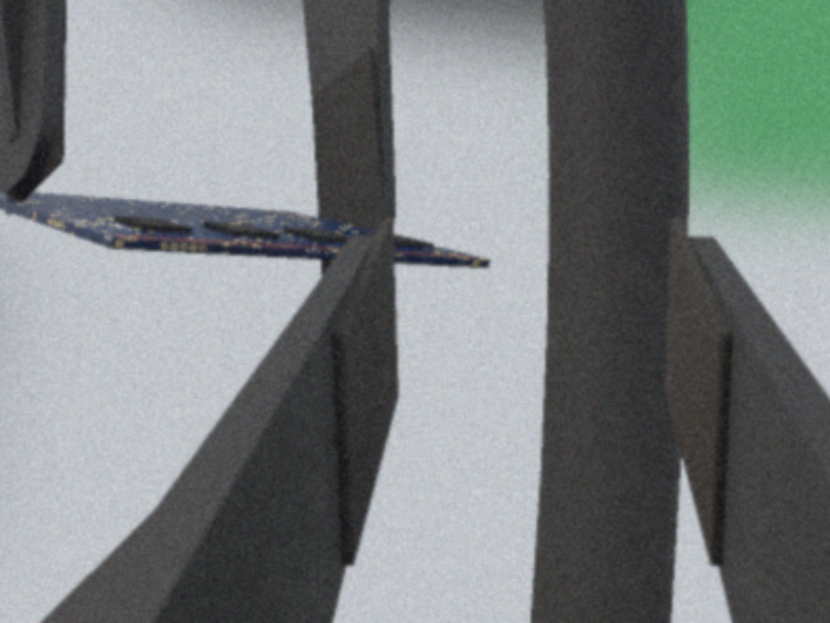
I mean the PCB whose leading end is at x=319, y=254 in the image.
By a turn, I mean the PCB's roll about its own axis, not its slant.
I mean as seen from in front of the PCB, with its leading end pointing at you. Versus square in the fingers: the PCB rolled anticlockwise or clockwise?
anticlockwise
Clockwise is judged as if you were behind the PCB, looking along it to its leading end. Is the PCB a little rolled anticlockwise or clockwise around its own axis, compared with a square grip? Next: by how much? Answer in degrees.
clockwise, 8.9°
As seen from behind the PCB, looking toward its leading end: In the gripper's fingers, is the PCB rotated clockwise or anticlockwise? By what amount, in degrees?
clockwise, 8.9°
